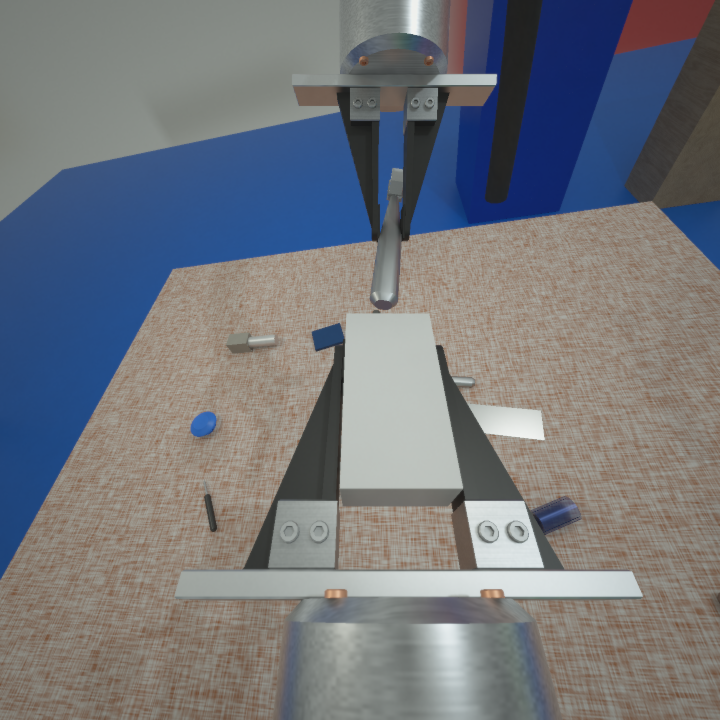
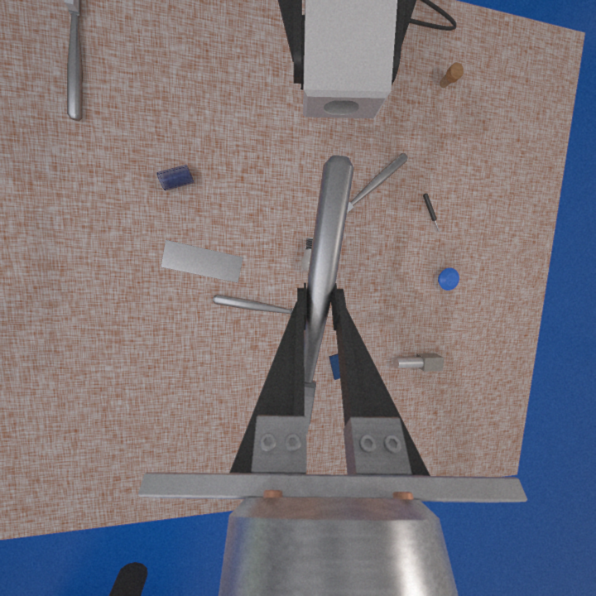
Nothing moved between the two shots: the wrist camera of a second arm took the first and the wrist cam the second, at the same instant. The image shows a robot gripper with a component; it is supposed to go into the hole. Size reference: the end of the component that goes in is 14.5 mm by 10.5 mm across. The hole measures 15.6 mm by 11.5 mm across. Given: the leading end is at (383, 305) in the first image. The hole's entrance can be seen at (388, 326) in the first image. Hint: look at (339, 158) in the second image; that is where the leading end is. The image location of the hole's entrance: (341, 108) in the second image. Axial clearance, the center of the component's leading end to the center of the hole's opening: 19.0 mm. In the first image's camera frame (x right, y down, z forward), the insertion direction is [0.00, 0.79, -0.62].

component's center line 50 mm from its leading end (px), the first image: (389, 248)
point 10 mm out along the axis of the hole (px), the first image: (386, 311)
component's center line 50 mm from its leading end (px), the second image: (323, 264)
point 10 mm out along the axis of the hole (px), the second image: (340, 132)
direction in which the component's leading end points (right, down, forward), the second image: [0.13, -0.98, -0.17]
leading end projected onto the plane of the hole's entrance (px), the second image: (341, 113)
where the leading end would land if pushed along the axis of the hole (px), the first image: (385, 333)
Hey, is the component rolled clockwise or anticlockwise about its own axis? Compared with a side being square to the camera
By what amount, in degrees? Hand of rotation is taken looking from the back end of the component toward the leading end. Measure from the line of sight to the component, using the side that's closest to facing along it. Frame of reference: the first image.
anticlockwise, 4 degrees
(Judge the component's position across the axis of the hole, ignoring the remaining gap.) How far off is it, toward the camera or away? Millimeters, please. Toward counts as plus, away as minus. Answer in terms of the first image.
-4.1 mm
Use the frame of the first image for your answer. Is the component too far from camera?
Yes
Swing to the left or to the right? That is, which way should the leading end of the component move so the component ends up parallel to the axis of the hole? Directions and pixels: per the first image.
right
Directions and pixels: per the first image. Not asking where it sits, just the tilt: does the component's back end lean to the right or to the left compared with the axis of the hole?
right
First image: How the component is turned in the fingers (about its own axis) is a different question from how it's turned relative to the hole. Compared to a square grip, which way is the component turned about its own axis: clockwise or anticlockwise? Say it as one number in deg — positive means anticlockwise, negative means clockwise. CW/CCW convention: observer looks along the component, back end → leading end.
6
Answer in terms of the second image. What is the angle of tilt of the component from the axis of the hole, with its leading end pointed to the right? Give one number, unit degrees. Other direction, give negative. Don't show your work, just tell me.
7
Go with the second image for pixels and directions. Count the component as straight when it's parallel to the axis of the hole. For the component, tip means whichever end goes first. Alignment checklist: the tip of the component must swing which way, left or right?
left
